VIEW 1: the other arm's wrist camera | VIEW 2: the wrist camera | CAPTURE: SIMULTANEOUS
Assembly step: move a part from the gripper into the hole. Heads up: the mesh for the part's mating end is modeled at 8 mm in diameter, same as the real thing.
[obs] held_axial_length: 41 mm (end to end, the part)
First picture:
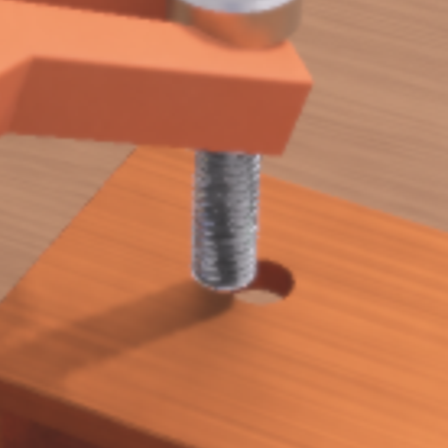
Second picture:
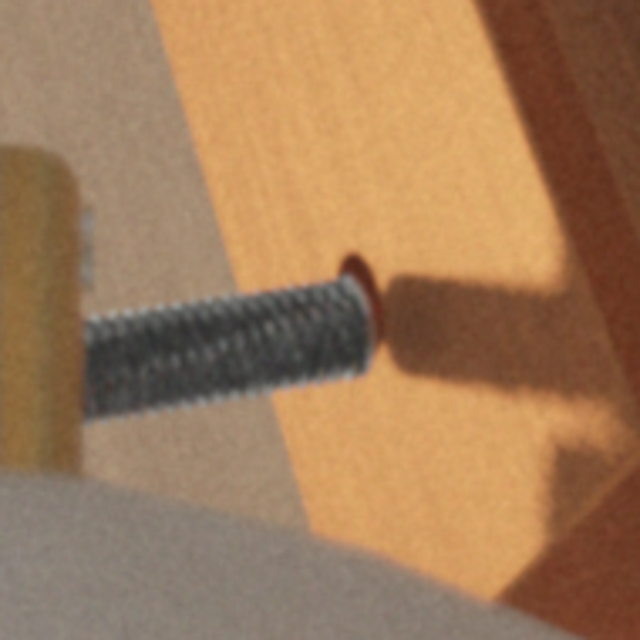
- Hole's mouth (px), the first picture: [259, 281]
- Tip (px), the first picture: [223, 273]
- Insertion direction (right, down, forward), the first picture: [-0.01, 0.70, 0.71]
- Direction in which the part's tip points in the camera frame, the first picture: [0.00, 0.73, 0.68]
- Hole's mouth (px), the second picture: [358, 307]
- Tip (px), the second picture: [356, 327]
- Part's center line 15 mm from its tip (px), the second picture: [167, 358]
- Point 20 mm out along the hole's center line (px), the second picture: [112, 335]
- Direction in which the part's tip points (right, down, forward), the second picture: [0.95, -0.13, 0.29]
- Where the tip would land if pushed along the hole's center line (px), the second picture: [387, 323]
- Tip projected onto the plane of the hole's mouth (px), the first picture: [222, 289]
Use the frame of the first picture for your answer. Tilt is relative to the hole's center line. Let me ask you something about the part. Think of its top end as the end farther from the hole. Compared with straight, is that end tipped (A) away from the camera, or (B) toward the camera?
A
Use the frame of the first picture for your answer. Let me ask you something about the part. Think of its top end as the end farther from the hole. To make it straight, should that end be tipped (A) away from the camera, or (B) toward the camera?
B
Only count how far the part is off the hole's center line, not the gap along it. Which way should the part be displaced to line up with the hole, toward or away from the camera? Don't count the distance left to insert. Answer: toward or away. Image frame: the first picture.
away
